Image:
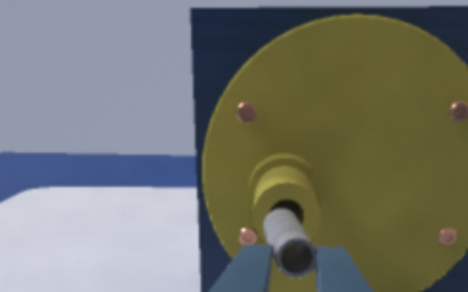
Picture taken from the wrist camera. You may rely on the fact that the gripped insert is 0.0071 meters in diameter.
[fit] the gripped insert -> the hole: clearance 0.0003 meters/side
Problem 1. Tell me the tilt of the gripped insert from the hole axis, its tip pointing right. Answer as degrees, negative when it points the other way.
-6
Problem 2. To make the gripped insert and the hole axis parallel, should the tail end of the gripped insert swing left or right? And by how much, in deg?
left, 6°
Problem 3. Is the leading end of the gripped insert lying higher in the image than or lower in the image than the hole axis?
higher
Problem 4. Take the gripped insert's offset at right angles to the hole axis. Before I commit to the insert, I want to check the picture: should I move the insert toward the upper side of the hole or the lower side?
Move it toward the lower side in the picture.
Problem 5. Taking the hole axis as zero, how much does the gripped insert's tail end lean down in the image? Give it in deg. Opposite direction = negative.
0
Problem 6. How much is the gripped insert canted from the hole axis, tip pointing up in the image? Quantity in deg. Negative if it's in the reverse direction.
0
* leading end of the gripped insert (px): (280, 226)
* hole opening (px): (286, 216)
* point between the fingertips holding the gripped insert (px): (294, 254)
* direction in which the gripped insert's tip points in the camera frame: [-0.09, -0.35, 0.93]
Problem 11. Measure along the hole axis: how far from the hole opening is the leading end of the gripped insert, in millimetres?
Can't tell exactly from nearly end-on: about 4 to 20 mm. A look from the side would help.
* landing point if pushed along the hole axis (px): (279, 211)
